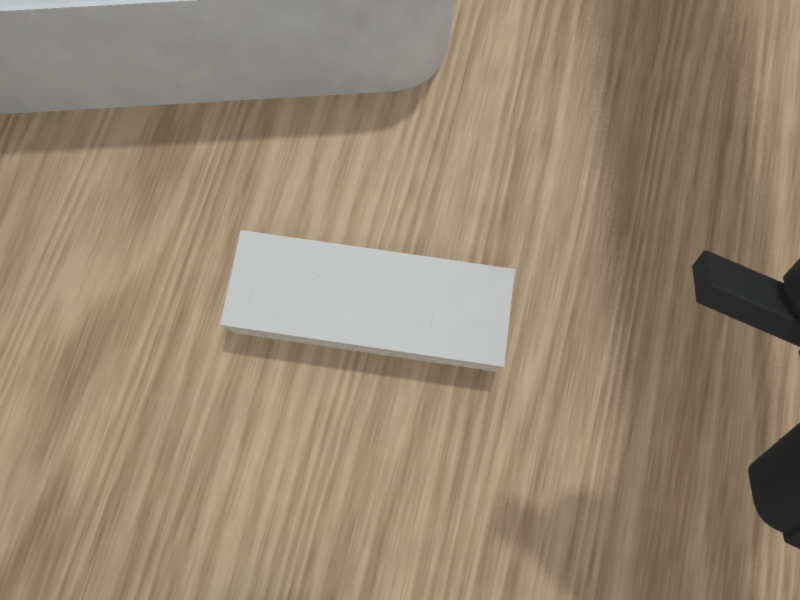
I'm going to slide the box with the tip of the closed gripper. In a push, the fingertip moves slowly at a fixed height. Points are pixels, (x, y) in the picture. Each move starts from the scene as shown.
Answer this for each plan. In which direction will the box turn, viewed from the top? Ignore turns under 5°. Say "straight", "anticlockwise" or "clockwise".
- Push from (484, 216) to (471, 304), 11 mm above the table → clockwise
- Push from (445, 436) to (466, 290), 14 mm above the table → anticlockwise
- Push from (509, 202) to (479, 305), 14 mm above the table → clockwise
